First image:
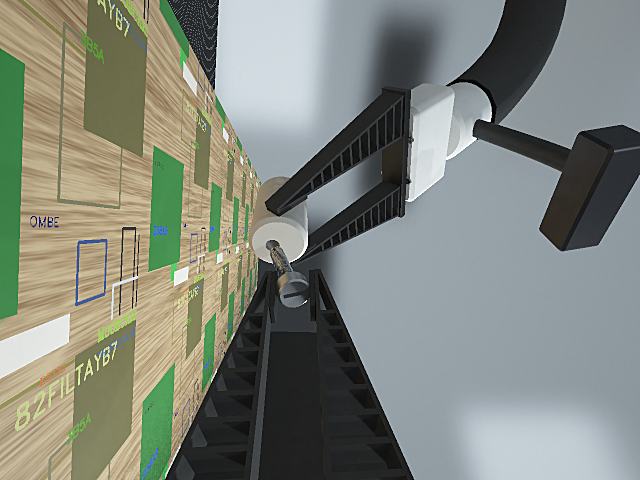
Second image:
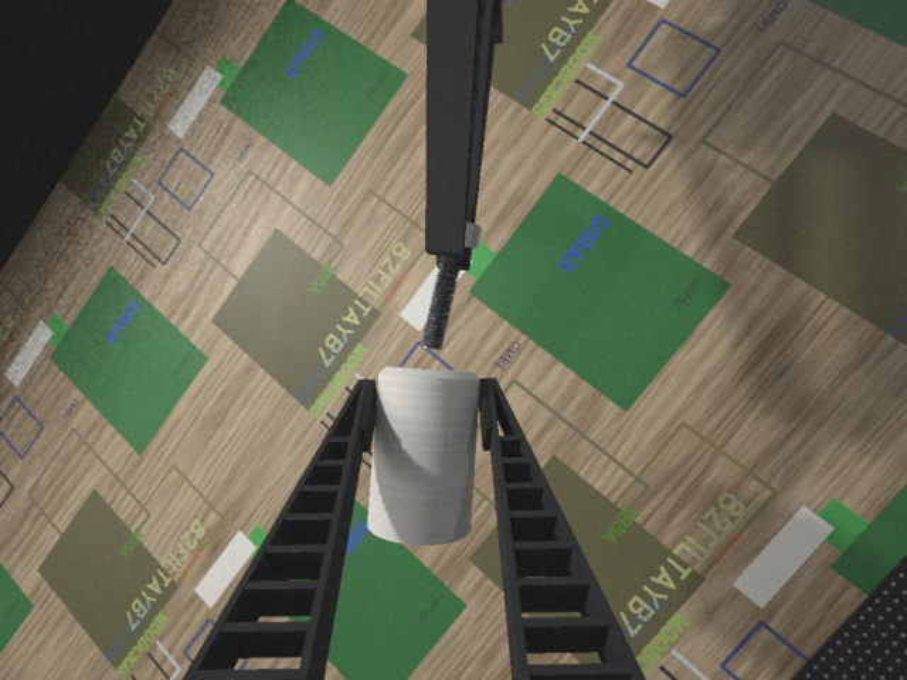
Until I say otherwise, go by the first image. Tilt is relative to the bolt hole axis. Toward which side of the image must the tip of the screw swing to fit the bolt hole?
Right

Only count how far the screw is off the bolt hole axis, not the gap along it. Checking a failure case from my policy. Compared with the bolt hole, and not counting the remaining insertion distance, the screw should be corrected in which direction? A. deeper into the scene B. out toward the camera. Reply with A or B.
A

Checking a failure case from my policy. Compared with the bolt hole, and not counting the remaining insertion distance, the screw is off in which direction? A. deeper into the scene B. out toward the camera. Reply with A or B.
B

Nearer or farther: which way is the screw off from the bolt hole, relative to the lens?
Nearer

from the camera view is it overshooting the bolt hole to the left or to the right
to the right

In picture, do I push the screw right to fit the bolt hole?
No

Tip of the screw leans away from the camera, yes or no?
Yes

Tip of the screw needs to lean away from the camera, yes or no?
No
